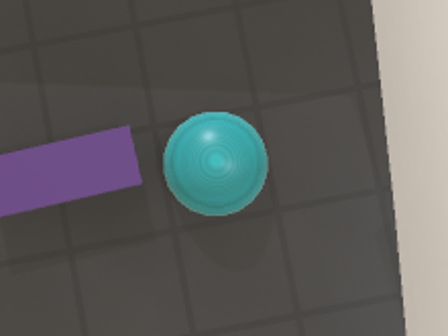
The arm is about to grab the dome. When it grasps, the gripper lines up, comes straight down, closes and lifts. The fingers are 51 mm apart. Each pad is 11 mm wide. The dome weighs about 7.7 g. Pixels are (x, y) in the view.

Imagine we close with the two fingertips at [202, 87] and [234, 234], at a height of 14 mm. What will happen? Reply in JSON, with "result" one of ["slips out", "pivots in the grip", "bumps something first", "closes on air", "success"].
{"result": "slips out"}
